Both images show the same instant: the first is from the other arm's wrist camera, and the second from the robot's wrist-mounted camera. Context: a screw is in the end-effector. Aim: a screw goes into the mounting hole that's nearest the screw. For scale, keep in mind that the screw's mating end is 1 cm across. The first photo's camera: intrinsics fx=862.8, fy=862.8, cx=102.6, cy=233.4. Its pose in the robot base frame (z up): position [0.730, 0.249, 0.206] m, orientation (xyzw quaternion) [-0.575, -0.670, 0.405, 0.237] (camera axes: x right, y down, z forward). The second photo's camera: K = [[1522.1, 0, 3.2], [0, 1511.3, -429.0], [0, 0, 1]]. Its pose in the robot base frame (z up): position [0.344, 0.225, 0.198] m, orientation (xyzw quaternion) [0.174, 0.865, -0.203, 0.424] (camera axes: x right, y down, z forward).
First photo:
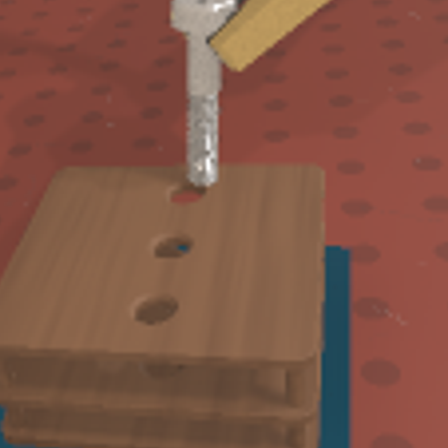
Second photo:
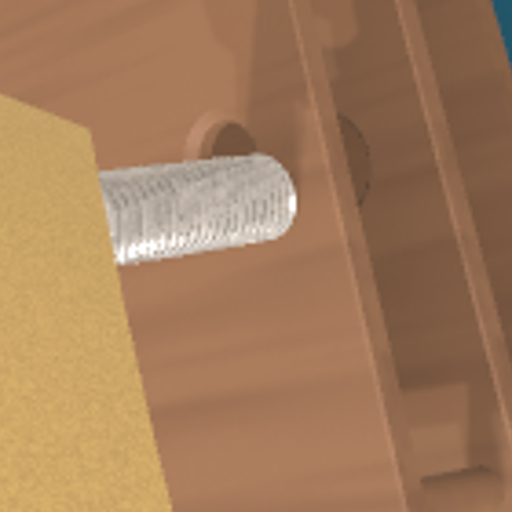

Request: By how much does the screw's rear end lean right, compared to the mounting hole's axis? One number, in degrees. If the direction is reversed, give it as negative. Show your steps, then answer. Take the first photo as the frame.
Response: Leading end at [203, 178]
50 mm back along its center line: [203, 34]
If it were straight, that would be at [189, 38]
The difference has a component of 14.5 px right
At about 3.31 px/mm, that's 14.5 / 3.31 = 4.4 mm
Its rear end leans asin(4.4 / 50) = 5° that way, so its leading end points left
Final answer: 5
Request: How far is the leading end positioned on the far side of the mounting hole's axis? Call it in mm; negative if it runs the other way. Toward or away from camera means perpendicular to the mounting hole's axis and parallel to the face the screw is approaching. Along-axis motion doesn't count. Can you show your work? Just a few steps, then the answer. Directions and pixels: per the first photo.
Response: The first photo: leading end at [203, 178], mounting hole at [185, 192]
The second photo: leading end at [265, 196], mounting hole at [220, 166]
Let g be the gap along the axis, d the offset away from the first photo's camera, and s the offset to the right in the first photo
s ≈ 6.3 mm
In the first photo it looks 3.8 mm out along the axis: 0.85 g + 0.53 d - 0.01 s = 3.8
In the second photo it looks -5.2 mm out along the axis: 0.72 g - 0.64 d - 0.26 s = -5.2
Solving: g = 0.6 mm, d = 6.3 mm
Final answer: 6.3
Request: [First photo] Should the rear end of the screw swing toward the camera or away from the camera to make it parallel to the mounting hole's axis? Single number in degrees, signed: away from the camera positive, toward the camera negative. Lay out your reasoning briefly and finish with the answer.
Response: If it were straight, the screw would be seen about 59° from end-on
It's seen about 62° from end-on
Its rear end leans 62 - 59 = 3° away from the camera, so its leading end points toward the camera
Final answer: -3
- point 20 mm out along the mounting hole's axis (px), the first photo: [179, 139]
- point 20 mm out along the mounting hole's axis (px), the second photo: [99, 168]
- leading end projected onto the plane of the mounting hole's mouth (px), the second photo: [269, 196]
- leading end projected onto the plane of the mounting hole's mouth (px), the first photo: [203, 180]
